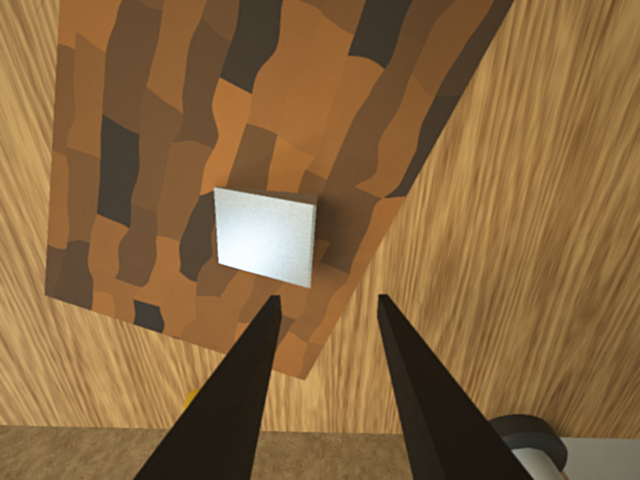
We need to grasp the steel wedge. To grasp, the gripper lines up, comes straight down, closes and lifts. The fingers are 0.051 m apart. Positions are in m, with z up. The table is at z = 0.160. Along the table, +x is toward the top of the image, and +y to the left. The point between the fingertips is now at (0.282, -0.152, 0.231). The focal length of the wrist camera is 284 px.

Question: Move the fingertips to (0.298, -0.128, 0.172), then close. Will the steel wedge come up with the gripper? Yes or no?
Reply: No

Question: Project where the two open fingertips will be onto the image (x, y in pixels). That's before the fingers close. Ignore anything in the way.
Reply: (258, 235) and (330, 234)

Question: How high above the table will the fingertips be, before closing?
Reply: 0.012 m

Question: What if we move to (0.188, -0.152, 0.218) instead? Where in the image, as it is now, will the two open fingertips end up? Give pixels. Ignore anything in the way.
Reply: (291, 405) and (363, 405)

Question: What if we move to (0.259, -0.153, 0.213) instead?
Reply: (289, 317) and (371, 316)
